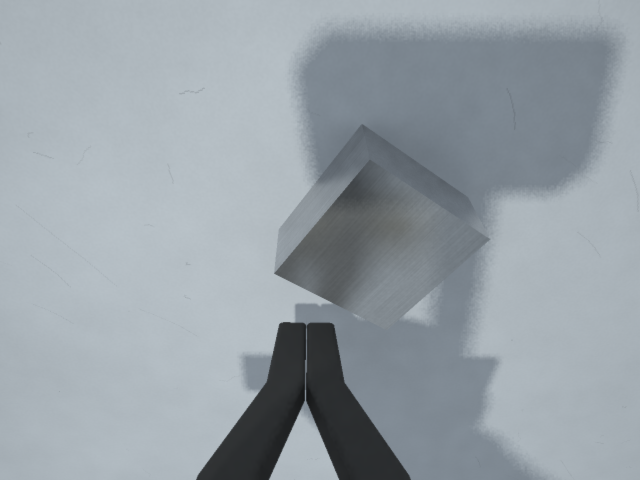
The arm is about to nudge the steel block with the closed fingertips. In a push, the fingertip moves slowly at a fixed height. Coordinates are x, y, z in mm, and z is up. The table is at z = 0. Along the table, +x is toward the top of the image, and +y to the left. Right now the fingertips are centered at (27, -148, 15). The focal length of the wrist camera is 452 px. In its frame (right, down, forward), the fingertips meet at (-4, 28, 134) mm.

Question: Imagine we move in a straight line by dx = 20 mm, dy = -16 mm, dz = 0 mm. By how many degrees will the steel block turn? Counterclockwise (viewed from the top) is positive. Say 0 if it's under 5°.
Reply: 19

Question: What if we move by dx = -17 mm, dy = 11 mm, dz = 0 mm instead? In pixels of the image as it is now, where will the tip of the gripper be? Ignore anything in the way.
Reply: (272, 371)

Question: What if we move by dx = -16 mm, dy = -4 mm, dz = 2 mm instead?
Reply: (320, 372)

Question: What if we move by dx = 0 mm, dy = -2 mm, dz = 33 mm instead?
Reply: (314, 441)
